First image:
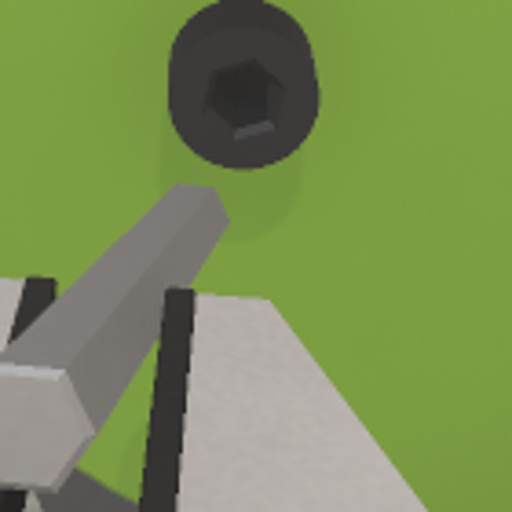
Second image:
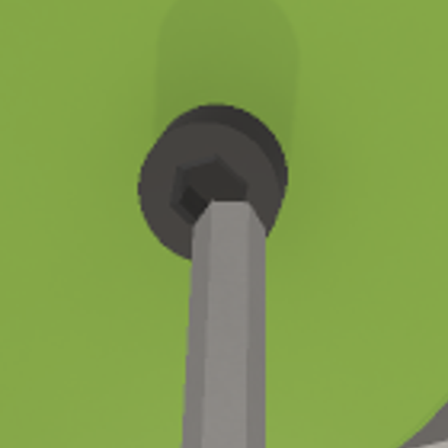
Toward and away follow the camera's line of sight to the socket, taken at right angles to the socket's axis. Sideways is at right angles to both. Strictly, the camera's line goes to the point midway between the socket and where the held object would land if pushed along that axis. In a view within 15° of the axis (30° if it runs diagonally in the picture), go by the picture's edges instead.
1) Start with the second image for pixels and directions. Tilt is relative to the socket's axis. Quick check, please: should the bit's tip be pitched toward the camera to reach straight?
No

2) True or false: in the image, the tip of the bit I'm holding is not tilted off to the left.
False

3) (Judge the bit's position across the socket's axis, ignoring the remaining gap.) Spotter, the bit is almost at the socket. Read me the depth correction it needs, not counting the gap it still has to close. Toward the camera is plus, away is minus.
-5 mm

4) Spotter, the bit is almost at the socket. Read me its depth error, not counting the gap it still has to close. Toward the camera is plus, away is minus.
+5 mm

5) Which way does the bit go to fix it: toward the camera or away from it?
Away from the camera, 5 mm.

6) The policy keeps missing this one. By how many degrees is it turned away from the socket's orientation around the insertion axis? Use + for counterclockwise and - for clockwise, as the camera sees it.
-21°

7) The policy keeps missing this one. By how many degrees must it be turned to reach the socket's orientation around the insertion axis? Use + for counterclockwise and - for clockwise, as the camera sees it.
21°

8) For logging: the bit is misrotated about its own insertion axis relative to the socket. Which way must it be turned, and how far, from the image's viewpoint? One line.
counterclockwise 21 degrees

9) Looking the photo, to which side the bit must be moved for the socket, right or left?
Left

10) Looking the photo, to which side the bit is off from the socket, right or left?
Right
